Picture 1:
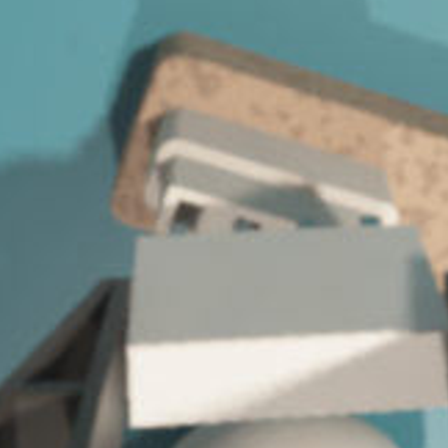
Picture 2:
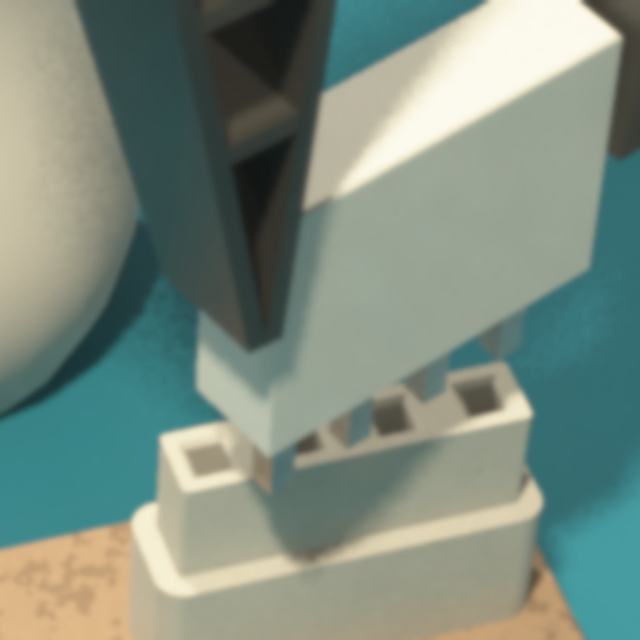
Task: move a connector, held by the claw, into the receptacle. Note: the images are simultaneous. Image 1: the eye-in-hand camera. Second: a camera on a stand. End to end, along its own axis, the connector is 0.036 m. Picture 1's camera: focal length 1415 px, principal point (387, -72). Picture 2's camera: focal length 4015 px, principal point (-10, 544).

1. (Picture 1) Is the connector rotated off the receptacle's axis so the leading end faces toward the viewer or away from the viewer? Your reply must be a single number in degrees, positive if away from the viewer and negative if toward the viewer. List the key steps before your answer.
Leading end at (274, 228)
30 mm back along its center line: (289, 348)
If it were straight, that would be at (280, 351)
The difference has a component of 2.4 px toward the viewer
At about 8.5 px/mm, that's 2.4 / 8.5 = 0.3 mm
Its back end leans asin(0.3 / 30) = 1° that way, so its leading end points away from the viewer
=> 1

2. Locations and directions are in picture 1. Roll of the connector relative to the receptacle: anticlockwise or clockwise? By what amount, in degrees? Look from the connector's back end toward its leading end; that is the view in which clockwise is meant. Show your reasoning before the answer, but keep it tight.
Across its leading end, its midline runs from (168, 233) to (378, 223)
Matched to the receptacle, that would run from (174, 199) to (371, 256)
So it's rolled about 20° anticlockwise
=> anticlockwise, 20°

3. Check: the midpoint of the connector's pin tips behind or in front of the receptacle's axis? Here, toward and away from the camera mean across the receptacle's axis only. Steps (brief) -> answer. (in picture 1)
Picture 1: leading end at (274, 228), receptacle at (274, 241)
Picture 2: leading end at (387, 411), receptacle at (346, 426)
Let g be the gap along the axis, d the offset away from picture 1's camera, and s the offset to the right in picture 1
s ≈ 0.1 mm
In picture 1 it looks -1.6 mm out along the axis: 0.44 g + 0.9 d = -1.6
In picture 2 it looks 1.5 mm out along the axis: 0.68 g + 0.51 d - 0.53 s = 1.5
Solving: g = 5.7 mm, d = -4.6 mm
=> in front

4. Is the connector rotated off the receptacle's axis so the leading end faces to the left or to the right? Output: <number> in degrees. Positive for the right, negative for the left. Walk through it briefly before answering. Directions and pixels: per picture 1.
Leading end at (274, 228)
30 mm back along its center line: (289, 348)
If it were straight, that would be at (280, 351)
The difference has a component of 9.8 px to the right
At about 9.51 px/mm, that's 9.8 / 9.51 = 1.0 mm
Its back end leans asin(1.0 / 30) = 2° that way, so its leading end points to the left
=> -2
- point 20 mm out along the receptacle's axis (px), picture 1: (278, 316)
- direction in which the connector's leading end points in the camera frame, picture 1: [-0.13, -0.22, 0.97]
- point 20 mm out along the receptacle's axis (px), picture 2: (364, 255)
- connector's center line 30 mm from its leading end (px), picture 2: (410, 151)
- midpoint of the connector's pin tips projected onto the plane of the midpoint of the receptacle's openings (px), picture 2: (382, 457)
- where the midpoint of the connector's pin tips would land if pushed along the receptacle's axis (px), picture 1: (273, 210)

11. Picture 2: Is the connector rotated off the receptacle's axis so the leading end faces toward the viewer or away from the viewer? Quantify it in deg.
away, 2°

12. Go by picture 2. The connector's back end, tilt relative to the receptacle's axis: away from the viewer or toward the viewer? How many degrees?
toward, 2°
